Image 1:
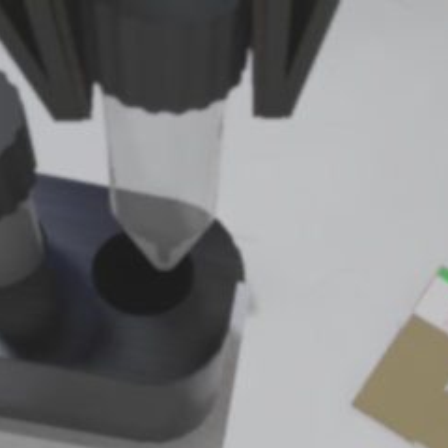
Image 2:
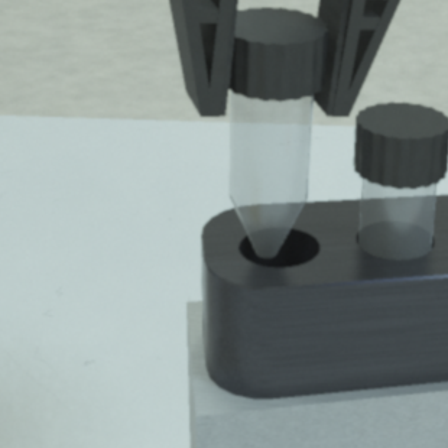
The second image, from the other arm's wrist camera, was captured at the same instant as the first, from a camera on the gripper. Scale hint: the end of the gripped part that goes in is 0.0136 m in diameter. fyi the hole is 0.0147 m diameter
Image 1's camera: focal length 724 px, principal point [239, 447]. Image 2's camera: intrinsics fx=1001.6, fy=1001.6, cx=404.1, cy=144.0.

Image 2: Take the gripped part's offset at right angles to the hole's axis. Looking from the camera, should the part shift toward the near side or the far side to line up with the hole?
Far side
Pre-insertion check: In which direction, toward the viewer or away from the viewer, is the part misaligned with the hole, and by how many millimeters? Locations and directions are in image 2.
Toward the viewer, 2.6 mm
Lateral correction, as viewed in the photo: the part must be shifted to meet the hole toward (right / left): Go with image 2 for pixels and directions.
Right
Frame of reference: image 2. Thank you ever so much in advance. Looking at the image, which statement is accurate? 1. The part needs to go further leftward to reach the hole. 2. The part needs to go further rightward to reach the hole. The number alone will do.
2
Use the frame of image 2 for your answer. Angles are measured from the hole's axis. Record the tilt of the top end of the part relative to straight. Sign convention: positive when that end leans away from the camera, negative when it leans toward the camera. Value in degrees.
-3°
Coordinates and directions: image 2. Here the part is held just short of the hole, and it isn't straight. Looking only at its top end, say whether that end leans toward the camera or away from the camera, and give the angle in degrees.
Toward the camera, 3°
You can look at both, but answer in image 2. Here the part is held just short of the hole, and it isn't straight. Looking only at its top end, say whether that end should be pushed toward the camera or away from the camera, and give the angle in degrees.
Away from the camera, 3°
